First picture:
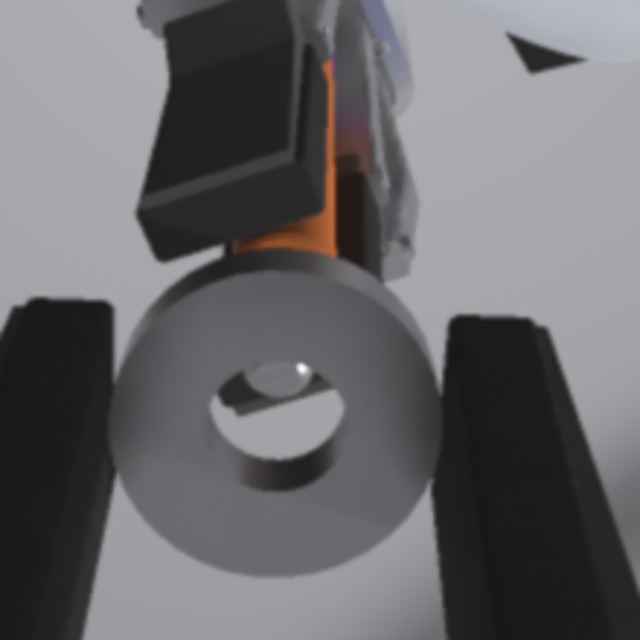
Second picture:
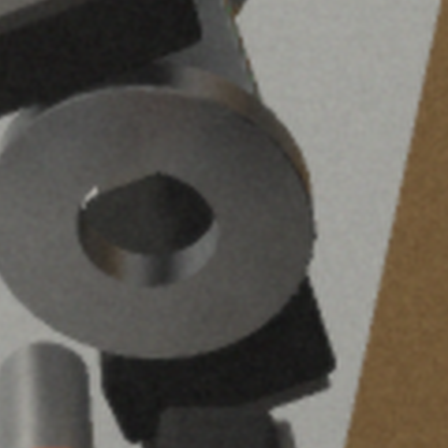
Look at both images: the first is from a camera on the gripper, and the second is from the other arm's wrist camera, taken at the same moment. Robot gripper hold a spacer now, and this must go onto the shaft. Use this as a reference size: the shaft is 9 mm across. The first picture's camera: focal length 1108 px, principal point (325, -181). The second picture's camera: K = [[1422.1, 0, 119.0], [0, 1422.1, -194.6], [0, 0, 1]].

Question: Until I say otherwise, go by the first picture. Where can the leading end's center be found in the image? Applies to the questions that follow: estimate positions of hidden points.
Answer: (277, 396)

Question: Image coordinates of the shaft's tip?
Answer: (277, 377)

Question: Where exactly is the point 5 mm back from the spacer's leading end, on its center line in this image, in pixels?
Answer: (276, 426)

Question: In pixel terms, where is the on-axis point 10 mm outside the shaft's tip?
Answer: (274, 441)

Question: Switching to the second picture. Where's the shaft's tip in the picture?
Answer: (42, 370)

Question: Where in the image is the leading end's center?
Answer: (146, 229)

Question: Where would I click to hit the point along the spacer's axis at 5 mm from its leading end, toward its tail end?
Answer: (149, 200)

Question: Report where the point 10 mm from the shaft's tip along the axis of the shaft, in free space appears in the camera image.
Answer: (40, 305)

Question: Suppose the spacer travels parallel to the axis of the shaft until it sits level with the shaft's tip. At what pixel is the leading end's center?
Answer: (161, 326)

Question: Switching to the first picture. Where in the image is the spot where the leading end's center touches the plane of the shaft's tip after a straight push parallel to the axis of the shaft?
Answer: (282, 297)

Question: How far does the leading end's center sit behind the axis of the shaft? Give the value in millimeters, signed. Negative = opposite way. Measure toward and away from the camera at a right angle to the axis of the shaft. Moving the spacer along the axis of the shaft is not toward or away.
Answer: -12

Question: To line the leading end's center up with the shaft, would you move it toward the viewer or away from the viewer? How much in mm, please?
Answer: away, 12 mm

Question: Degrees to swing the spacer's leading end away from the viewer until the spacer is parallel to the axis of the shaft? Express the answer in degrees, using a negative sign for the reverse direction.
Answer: -10

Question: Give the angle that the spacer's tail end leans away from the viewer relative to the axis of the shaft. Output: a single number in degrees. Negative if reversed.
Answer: -10
